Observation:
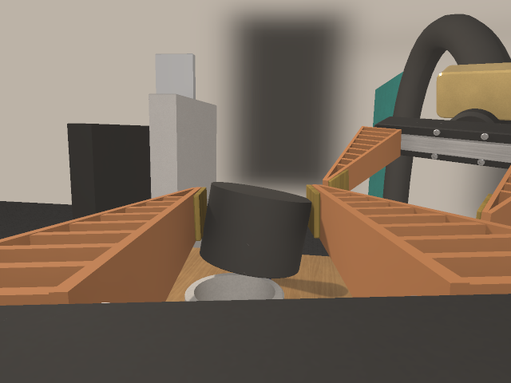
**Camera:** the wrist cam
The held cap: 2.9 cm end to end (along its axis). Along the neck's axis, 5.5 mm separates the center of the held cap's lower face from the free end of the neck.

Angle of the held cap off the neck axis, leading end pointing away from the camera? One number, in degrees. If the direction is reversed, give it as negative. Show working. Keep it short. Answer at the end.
If it were straight, the held cap would be seen about 70° from end-on
It's seen about 74° from end-on
Its upper end leans 74 - 70 = 4° away from the camera, so its leading end points toward the camera
Answer: -4
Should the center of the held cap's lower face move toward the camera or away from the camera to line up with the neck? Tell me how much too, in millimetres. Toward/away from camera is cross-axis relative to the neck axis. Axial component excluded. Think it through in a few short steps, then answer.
Leading end at [249, 260], neck at [234, 290]
Gap along the axis ≈ 5.5 mm
Pushed straight on, it lands at [249, 272]
Its miss has a component of 18.0 px away from the camera
Scale that way ≈ 1.01 px/mm
Offset = 18.0 / 1.01 = 17.8 mm
Answer: Toward, 17.8 mm
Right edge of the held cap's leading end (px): [298, 268]
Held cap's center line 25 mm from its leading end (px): [260, 201]
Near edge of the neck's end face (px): [233, 313]
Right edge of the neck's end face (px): [281, 290]
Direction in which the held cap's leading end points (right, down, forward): [-0.18, 0.98, 0.10]
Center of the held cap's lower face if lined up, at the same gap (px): [235, 276]
